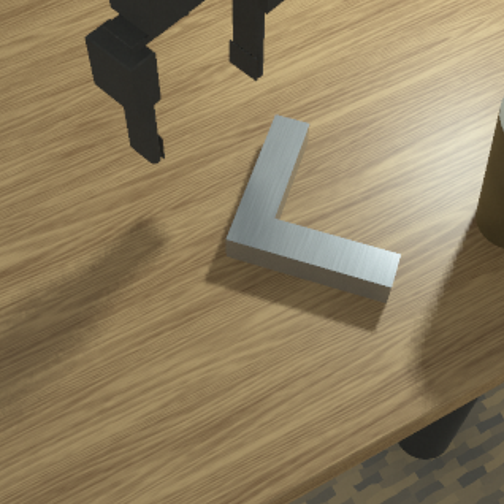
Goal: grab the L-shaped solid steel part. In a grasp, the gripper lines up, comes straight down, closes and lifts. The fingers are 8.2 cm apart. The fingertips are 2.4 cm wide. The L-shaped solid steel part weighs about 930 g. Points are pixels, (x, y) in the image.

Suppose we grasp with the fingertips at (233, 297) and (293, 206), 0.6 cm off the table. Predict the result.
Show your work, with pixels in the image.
Way in: a finger hits the L-shaped solid steel part at (280, 185).
Answer: A finger hits the L-shaped solid steel part on the way in.
